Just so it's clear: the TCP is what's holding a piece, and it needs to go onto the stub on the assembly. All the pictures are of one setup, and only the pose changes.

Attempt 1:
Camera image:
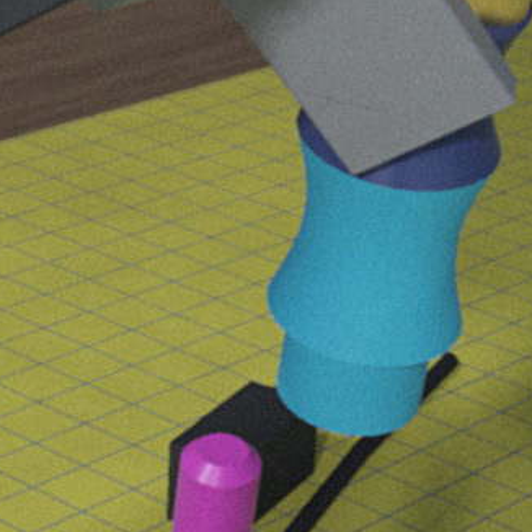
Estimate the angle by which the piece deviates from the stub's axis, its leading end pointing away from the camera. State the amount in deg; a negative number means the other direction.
-2.1
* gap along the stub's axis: 11 mm

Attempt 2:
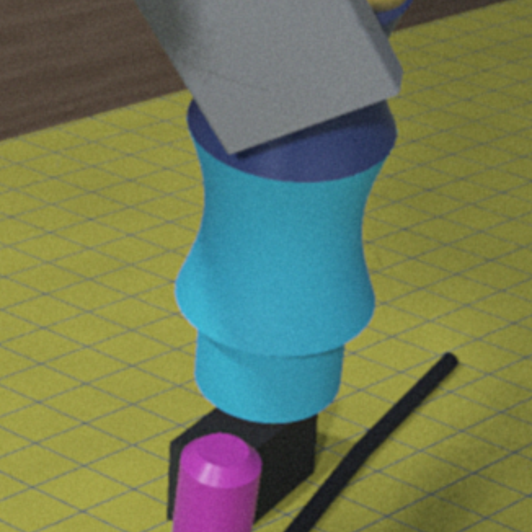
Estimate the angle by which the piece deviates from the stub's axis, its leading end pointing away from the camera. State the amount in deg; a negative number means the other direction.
0.9
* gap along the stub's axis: 12 mm

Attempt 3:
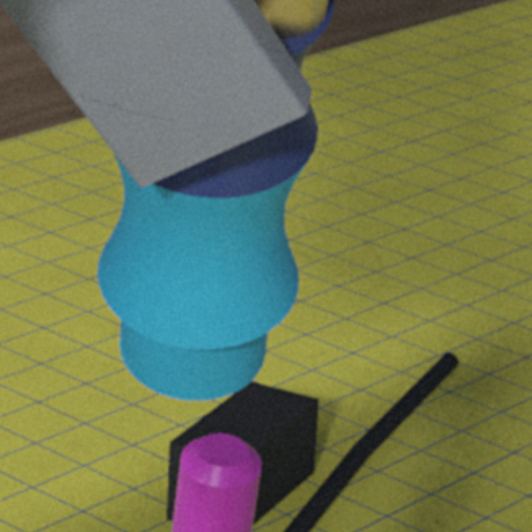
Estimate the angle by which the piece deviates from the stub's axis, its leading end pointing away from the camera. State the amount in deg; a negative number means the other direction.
10.2
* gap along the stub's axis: 13 mm

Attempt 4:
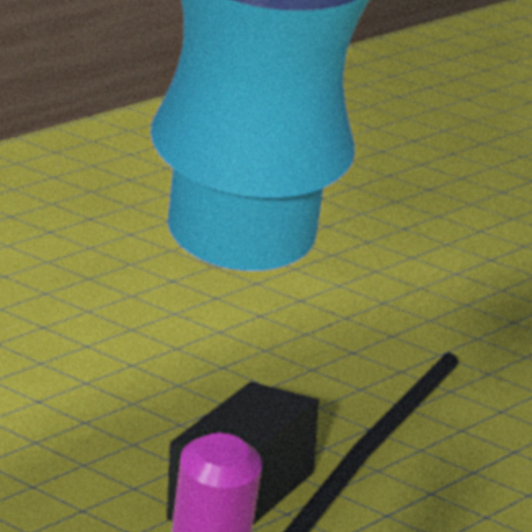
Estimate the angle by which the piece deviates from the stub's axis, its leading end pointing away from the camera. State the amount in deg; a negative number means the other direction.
0.3
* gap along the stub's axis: 27 mm

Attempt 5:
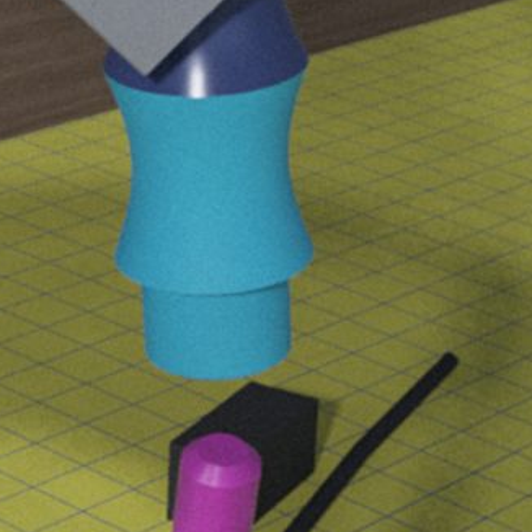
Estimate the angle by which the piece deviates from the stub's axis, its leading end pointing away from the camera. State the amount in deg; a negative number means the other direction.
-10.7
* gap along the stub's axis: 14 mm

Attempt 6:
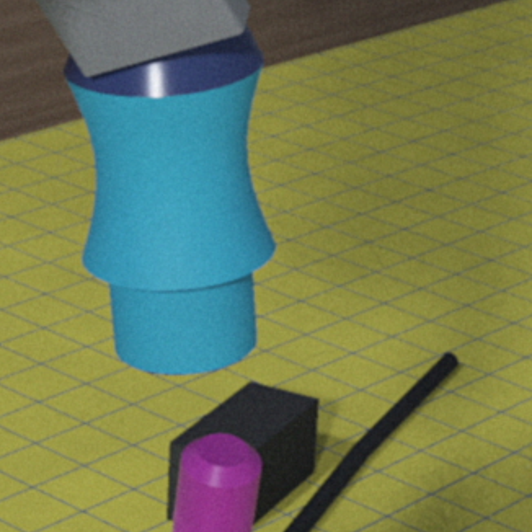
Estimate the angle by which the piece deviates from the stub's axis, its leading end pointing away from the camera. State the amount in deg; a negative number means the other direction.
-12.0
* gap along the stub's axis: 9 mm

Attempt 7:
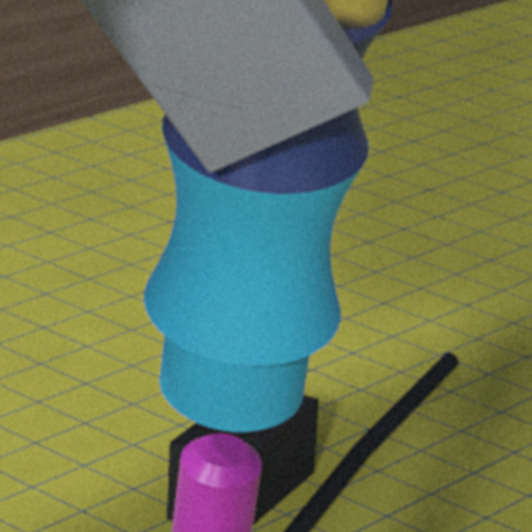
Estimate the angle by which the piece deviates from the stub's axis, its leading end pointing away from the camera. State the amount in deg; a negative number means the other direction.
0.0
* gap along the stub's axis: 9 mm

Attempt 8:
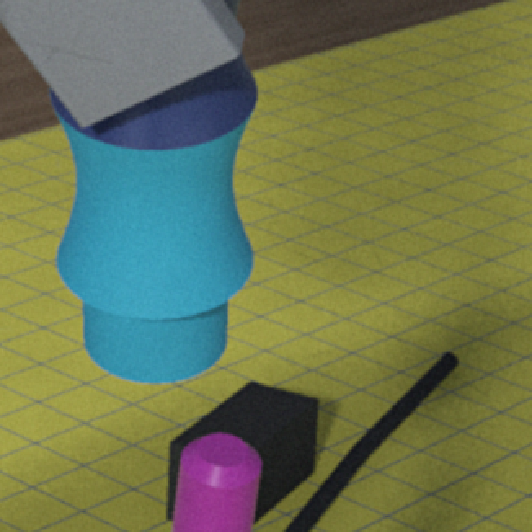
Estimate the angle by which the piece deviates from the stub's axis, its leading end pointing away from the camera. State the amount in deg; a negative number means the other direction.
2.5
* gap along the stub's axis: 10 mm
